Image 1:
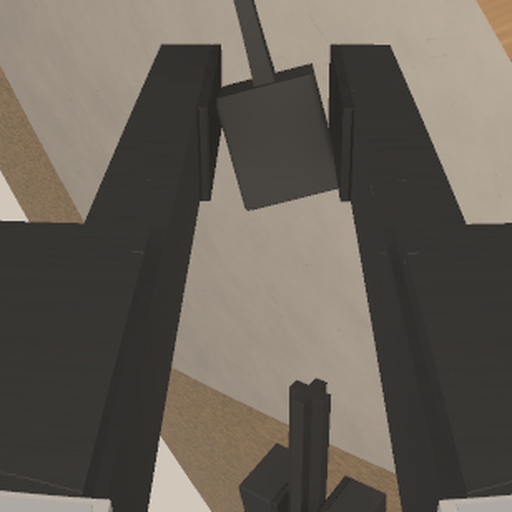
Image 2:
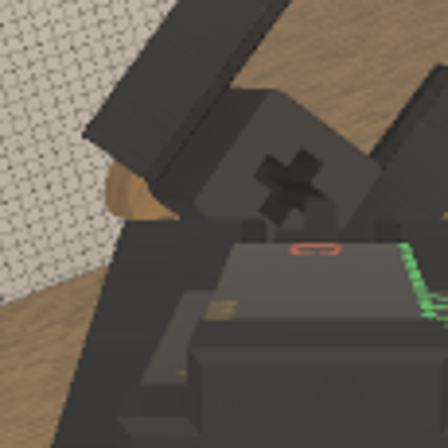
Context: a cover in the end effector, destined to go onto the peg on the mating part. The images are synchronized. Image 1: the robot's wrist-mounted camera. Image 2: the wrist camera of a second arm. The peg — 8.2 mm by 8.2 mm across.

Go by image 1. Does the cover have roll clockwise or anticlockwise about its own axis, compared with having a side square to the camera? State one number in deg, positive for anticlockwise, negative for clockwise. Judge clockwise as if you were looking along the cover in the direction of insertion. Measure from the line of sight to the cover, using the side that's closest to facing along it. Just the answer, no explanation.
-4
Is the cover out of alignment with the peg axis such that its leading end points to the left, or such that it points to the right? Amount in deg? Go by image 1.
15 degrees right
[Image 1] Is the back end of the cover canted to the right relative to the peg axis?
No
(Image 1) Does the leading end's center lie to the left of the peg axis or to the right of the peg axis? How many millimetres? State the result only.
4 mm left
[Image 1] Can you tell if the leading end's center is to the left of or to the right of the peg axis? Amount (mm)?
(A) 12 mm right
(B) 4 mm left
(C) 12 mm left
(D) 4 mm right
B
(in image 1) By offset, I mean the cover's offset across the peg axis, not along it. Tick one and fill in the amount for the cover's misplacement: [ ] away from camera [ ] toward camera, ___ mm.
Away from camera, 1 mm
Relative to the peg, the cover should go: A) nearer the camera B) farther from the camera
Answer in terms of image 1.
A
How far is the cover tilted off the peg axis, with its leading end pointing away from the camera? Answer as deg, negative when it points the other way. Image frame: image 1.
-12
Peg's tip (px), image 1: [310, 390]
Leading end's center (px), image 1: [294, 188]
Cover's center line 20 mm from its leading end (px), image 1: [264, 77]
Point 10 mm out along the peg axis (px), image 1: [311, 351]
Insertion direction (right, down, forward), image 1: [0.00, 0.94, 0.33]
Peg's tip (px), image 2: [321, 244]
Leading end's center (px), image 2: [290, 187]
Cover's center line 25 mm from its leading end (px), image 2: [227, 175]
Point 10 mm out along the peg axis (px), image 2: [321, 232]
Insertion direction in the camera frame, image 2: [0.00, 0.16, -0.99]
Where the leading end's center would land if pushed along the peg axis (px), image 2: [283, 228]
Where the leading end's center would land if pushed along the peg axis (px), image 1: [291, 387]
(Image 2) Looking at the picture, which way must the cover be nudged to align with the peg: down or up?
Down
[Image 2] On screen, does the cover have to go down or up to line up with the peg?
Down
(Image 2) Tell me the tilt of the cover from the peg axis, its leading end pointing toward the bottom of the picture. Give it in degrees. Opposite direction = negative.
-1
